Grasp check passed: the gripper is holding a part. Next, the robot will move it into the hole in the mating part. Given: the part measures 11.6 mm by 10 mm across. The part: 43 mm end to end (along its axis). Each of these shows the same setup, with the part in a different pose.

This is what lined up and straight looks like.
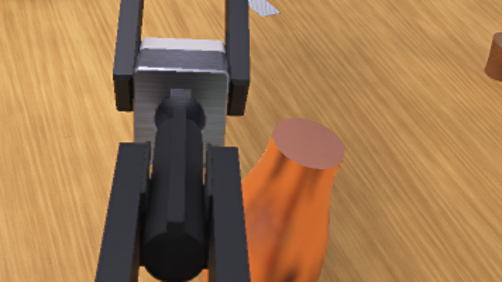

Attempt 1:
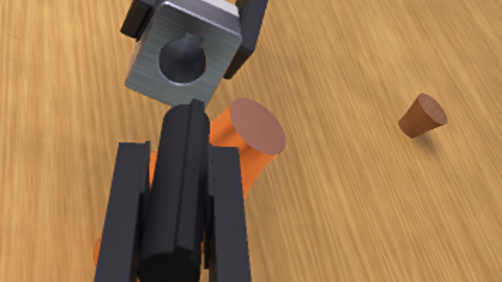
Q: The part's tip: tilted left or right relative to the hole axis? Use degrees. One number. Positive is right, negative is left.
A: 2
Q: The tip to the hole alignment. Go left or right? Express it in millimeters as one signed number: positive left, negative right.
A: 2
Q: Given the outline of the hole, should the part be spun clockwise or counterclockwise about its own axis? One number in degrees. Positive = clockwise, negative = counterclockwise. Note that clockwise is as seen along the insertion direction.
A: 1
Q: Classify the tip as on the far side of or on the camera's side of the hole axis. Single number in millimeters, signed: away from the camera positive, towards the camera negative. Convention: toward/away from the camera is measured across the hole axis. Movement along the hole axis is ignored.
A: 5
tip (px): x=186, y=123
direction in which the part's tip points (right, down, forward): [0.08, -0.51, 0.86]
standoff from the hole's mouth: 23 mm

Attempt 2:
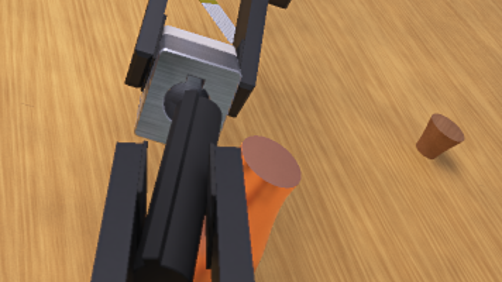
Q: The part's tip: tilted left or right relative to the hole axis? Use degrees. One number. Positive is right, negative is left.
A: 9
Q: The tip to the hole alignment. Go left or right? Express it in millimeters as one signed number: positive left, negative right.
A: 3
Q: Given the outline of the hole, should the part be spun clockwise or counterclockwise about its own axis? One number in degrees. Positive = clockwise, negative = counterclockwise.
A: 30
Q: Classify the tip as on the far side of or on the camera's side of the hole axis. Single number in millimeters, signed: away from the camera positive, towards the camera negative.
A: -7
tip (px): x=198, y=114
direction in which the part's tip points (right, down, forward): [0.17, -0.60, 0.78]
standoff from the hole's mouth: 25 mm

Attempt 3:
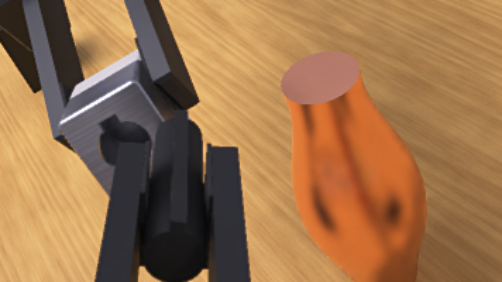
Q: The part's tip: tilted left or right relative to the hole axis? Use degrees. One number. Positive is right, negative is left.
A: 0
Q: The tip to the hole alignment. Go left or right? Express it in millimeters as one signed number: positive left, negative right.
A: 11
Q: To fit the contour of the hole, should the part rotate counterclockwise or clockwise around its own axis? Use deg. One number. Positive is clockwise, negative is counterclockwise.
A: -38
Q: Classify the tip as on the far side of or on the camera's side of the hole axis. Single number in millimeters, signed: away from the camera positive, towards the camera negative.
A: -5
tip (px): x=178, y=138
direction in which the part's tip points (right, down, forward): [0.03, -0.36, 0.93]
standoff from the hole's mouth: 4 mm

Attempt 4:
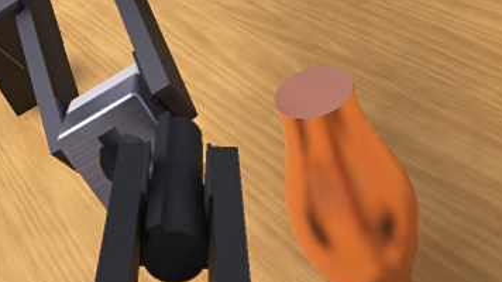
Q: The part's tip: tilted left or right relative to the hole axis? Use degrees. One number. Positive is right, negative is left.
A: 2
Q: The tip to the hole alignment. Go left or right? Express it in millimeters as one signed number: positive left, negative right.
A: 11
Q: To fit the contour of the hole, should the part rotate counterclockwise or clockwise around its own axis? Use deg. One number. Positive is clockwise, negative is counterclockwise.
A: -3
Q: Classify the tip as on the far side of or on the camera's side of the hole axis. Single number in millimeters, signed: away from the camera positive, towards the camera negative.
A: -6
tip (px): x=178, y=138
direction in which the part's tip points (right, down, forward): [0.03, -0.36, 0.93]
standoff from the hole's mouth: 1 mm

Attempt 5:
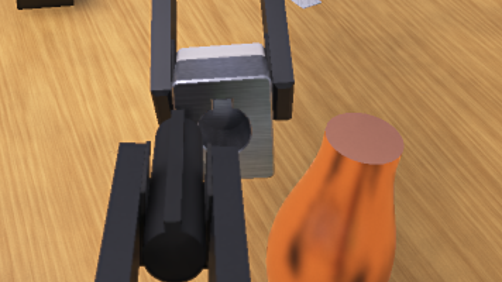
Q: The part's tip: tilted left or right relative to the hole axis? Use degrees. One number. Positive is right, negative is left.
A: -2
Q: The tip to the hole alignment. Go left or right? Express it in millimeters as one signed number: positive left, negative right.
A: -10
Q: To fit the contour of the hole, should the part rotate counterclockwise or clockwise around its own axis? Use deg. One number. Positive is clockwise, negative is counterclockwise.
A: -3
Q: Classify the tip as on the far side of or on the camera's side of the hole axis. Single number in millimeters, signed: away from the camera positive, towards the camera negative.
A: 1
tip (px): x=178, y=138
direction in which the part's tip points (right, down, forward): [0.03, -0.36, 0.93]
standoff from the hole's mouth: 3 mm

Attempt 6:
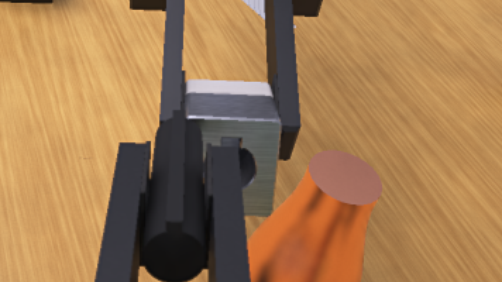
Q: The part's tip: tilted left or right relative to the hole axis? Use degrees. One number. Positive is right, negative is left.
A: 0
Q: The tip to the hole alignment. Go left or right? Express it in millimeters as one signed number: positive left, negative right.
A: -11
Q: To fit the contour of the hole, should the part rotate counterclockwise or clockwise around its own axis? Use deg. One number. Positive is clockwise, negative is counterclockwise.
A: 1
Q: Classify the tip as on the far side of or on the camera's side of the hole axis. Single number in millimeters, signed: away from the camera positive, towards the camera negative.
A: -9
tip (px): x=178, y=138
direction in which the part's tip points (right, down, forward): [0.03, -0.36, 0.93]
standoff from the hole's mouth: 2 mm

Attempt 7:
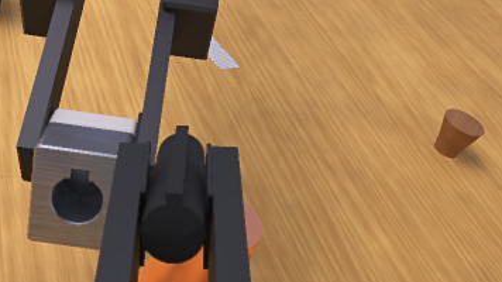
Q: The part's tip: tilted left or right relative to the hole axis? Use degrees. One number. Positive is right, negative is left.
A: 2
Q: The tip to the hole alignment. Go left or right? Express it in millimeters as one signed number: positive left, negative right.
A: 20
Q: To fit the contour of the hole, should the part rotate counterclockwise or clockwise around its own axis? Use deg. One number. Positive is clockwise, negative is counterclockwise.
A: 6
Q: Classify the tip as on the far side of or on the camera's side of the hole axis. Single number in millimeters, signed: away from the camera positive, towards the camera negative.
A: -16
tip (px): x=181, y=155
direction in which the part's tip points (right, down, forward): [0.04, -0.18, 0.98]
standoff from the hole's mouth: 2 mm
